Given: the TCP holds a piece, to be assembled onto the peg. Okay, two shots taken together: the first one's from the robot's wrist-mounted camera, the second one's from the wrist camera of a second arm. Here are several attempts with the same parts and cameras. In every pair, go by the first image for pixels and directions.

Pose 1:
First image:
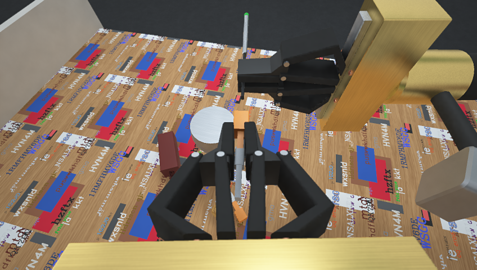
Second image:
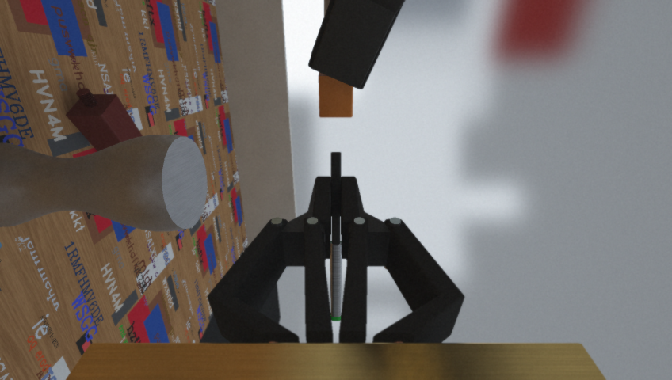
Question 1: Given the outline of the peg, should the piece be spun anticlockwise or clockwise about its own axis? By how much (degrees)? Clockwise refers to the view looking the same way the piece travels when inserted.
0 deg

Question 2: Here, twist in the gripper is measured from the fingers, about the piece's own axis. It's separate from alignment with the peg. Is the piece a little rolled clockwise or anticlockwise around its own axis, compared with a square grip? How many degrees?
0 deg

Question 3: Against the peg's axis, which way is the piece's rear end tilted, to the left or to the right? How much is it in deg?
0 deg

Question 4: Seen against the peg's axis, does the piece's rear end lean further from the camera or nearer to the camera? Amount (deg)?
0 deg

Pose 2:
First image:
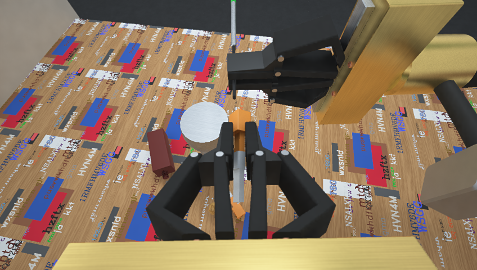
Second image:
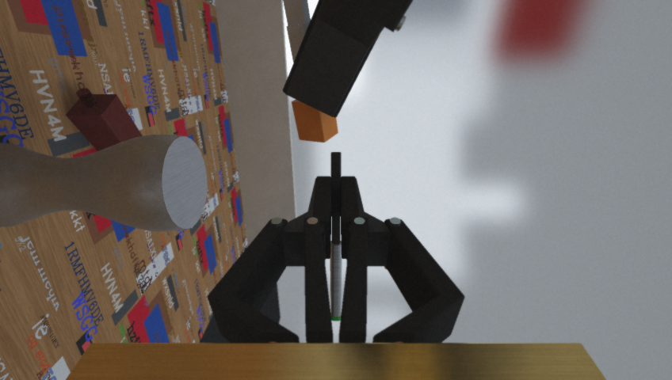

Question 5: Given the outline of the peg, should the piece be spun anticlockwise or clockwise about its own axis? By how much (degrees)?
32 deg anticlockwise

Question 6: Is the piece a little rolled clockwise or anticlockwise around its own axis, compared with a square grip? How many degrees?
31 deg clockwise

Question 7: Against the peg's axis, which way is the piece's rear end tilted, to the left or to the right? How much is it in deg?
2 deg left

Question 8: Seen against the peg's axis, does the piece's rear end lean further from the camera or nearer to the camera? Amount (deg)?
8 deg further
